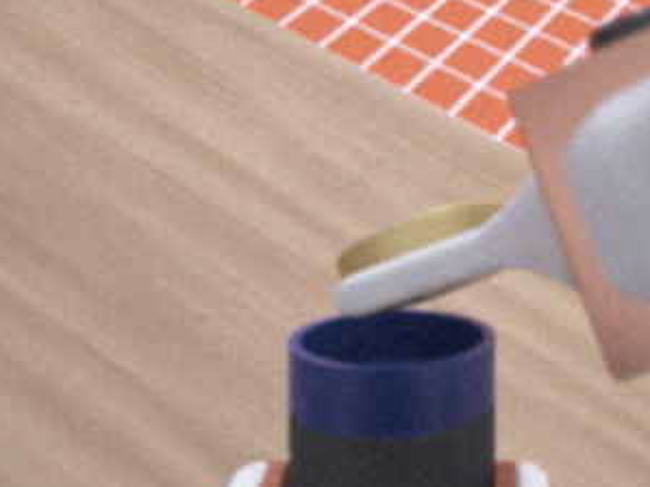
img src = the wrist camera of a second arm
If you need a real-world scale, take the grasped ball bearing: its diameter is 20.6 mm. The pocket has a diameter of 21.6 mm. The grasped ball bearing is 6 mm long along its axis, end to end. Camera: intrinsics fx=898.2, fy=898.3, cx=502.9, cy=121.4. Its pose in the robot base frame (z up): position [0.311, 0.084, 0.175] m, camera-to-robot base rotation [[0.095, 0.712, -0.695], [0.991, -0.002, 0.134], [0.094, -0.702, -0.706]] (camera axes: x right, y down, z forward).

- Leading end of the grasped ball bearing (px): (437, 285)
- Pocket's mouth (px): (393, 335)
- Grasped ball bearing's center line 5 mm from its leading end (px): (424, 244)
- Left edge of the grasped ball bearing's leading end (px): (351, 314)
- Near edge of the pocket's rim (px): (390, 365)
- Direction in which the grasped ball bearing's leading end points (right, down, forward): [0.33, 0.90, -0.29]
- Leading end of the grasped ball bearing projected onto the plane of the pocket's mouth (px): (437, 339)
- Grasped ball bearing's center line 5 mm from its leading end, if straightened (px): (437, 242)
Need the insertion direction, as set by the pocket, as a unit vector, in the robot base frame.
[0.67, 0.00, -0.74]
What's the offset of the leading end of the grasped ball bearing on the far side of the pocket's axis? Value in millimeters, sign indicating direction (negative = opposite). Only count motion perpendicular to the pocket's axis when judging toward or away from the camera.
-2.0
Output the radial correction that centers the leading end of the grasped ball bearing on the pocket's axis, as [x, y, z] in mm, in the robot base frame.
[-1.6, -5.1, -1.5]
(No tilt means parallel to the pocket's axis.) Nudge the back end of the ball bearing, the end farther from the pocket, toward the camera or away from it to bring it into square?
Toward the camera
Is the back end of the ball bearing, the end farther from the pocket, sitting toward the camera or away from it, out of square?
Away from it
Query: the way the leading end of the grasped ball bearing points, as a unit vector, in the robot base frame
[0.87, 0.29, -0.40]
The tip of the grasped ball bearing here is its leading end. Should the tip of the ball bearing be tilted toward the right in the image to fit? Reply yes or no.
no
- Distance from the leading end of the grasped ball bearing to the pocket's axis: 5.6 mm
